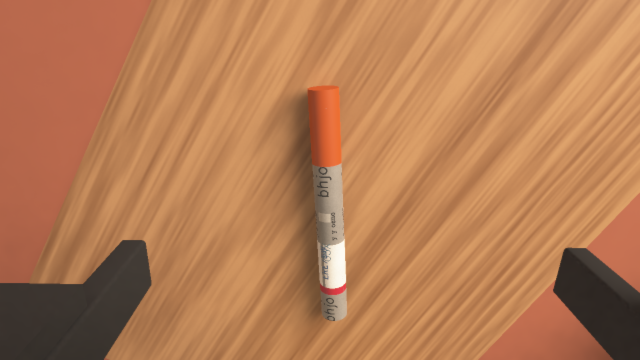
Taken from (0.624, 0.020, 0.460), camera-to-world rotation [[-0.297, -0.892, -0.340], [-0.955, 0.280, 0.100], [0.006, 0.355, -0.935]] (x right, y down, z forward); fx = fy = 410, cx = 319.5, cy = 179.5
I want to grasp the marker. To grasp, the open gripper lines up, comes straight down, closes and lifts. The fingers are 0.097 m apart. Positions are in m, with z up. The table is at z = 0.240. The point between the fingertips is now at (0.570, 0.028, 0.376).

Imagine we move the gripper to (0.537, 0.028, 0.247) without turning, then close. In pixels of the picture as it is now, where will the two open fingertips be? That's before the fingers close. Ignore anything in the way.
(263, 185) and (435, 189)

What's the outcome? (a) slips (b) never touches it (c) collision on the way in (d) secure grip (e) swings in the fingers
d

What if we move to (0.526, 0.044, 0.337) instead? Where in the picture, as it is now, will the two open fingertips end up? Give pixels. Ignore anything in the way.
(202, 313) and (465, 317)

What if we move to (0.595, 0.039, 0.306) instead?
(163, 116) and (418, 122)

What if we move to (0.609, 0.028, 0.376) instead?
(66, 105) and (537, 116)
